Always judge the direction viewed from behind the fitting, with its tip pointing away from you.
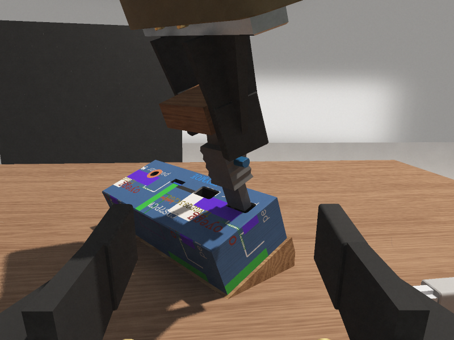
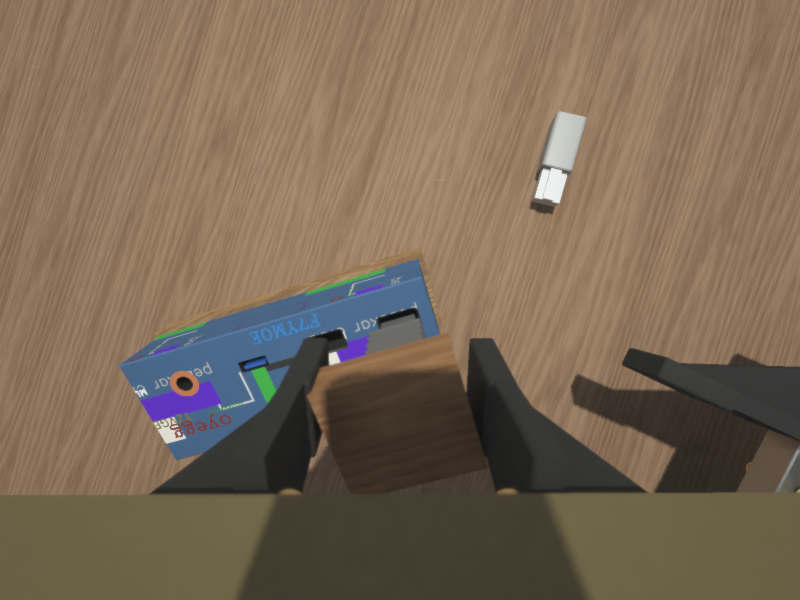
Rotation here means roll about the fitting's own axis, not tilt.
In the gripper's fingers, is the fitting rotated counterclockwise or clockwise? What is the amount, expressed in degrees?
Counterclockwise, 17°
